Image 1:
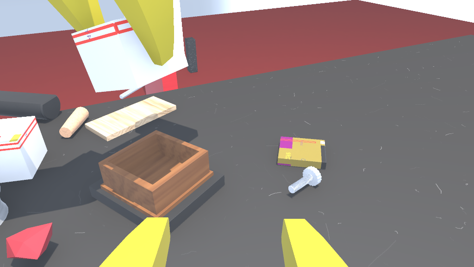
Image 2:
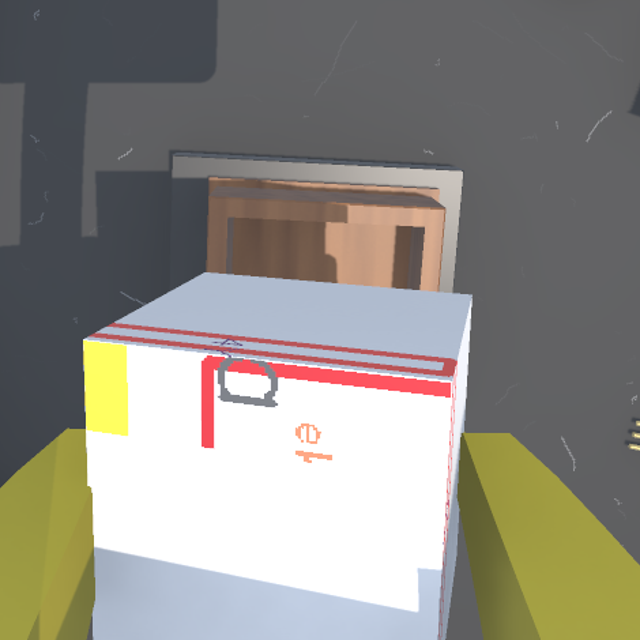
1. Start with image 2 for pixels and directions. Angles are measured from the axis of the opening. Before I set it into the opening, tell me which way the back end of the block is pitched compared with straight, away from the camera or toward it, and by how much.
Toward the camera by 2°
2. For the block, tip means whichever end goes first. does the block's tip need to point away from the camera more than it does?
no
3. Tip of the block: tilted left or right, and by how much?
Right by 16°
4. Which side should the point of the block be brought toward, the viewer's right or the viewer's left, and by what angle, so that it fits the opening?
The viewer's left, 16°
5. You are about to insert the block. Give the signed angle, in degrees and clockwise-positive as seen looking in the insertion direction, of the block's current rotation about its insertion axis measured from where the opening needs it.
-2°
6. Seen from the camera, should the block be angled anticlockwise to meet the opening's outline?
No
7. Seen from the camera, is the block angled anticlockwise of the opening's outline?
Yes
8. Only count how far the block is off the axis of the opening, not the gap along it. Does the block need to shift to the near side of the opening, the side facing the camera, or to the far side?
far
